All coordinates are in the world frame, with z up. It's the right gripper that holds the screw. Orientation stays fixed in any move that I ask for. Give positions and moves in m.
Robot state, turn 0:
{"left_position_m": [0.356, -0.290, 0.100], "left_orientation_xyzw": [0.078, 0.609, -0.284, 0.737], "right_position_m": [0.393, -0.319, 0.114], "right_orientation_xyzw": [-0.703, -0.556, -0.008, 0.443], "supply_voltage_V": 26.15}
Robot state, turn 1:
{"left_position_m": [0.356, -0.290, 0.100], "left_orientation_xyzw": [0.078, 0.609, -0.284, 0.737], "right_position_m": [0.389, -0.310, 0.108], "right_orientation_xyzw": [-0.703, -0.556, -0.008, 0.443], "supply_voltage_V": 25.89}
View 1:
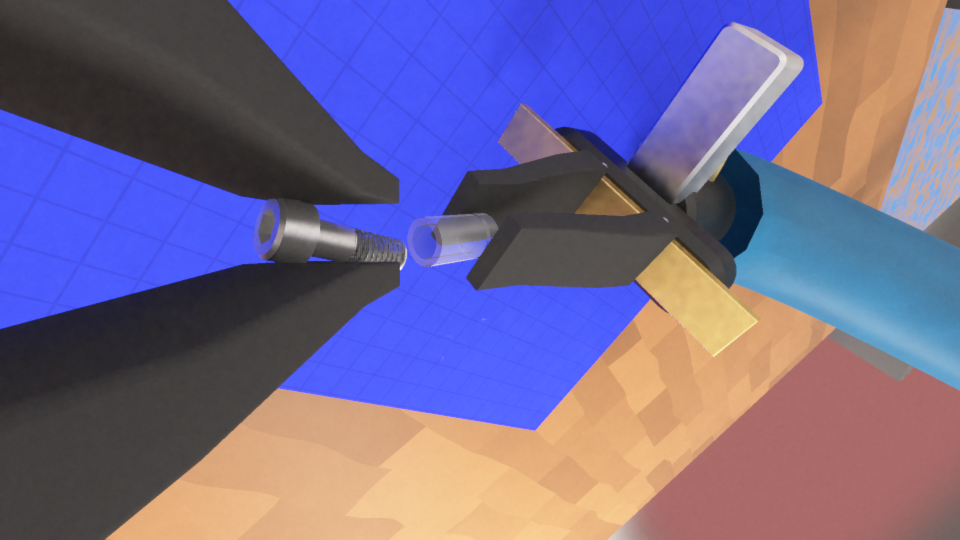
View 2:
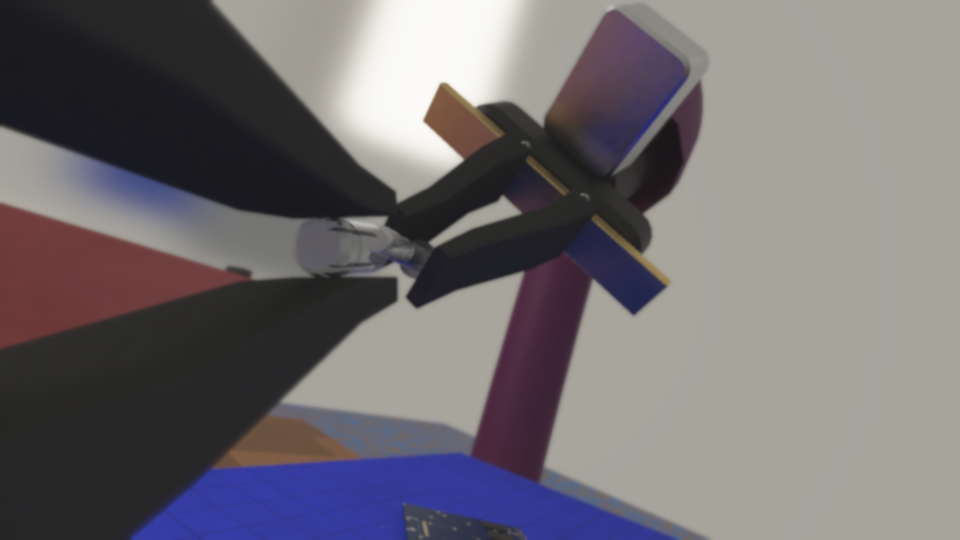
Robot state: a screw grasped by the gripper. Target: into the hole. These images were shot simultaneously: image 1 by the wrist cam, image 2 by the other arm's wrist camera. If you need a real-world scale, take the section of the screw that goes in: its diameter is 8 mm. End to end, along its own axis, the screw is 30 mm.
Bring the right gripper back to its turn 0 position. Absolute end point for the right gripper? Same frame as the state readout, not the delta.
[0.393, -0.319, 0.114]
